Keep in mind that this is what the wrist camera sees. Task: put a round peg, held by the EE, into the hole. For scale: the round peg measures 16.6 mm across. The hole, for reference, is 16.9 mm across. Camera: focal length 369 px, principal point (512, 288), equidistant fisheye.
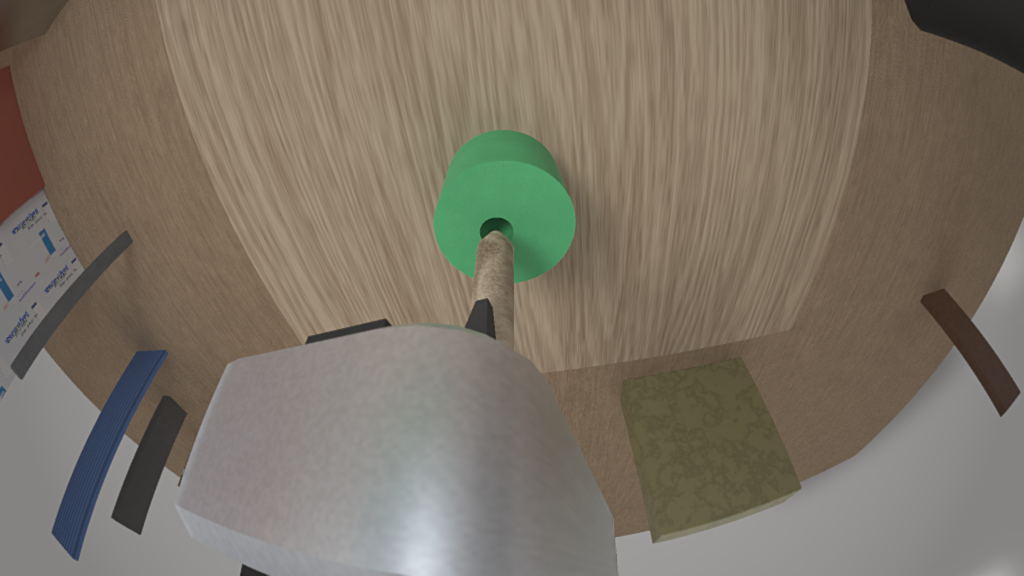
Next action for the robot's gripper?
Tilt the round peg's rear end 5° toward the viewer, pivoting on its tip. Move the round peg 1.4 mm away from the viewer. Then push it straight in.
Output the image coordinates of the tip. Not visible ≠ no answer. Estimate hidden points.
(496, 236)
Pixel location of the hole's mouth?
(496, 232)
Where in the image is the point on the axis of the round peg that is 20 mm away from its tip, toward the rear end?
(494, 263)
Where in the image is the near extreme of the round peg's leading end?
(496, 230)
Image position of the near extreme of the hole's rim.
(496, 217)
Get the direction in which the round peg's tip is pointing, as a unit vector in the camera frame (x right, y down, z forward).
[0.00, -0.70, 0.72]
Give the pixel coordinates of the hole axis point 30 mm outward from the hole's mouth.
(496, 267)
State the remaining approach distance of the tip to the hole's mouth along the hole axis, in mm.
6.6 mm
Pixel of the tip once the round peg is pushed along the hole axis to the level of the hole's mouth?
(496, 229)
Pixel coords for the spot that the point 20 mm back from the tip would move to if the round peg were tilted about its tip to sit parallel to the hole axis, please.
(496, 260)
